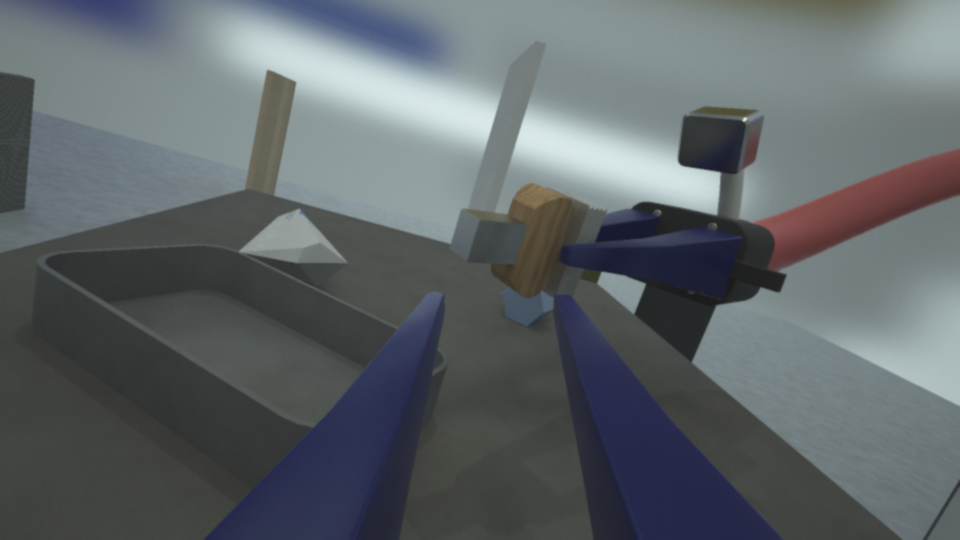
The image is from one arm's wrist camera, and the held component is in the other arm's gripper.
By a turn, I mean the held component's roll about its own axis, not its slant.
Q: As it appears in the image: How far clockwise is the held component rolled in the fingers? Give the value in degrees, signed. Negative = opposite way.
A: 7
